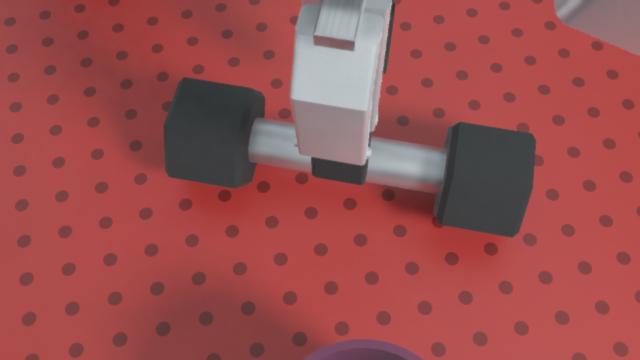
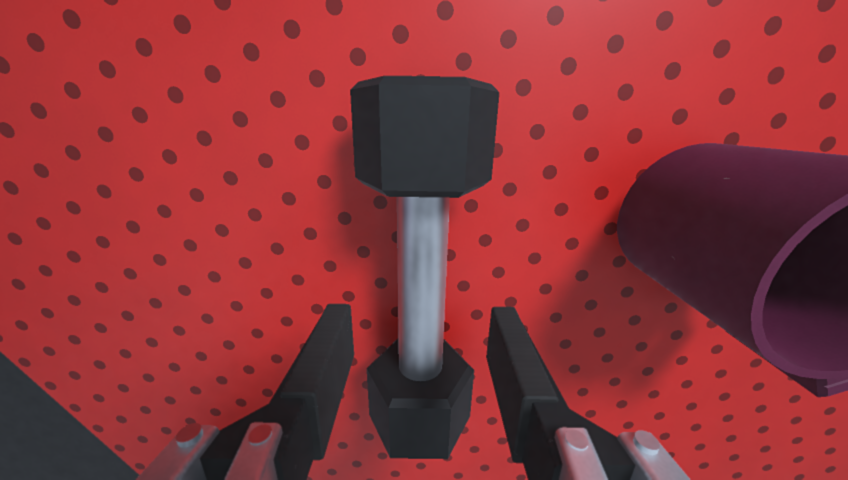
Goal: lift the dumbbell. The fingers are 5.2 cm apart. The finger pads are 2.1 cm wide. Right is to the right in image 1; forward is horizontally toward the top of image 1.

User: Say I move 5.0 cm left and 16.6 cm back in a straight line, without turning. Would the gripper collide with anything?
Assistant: Yes.
